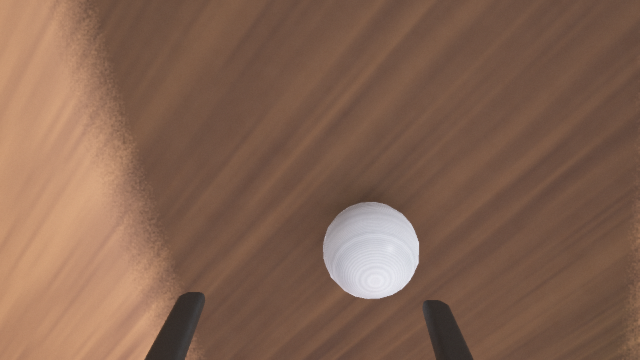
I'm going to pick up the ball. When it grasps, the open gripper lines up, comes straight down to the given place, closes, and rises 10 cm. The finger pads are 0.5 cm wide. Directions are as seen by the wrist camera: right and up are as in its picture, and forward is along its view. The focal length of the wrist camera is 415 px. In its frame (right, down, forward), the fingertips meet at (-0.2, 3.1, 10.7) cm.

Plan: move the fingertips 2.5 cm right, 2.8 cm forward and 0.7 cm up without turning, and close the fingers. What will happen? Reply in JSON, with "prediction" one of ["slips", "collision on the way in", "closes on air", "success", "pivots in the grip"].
{"prediction": "success"}

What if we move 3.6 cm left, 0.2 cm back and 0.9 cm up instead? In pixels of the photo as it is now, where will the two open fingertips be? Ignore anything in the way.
(61, 266) and (283, 273)

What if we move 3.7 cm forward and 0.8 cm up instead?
(234, 243) and (396, 248)
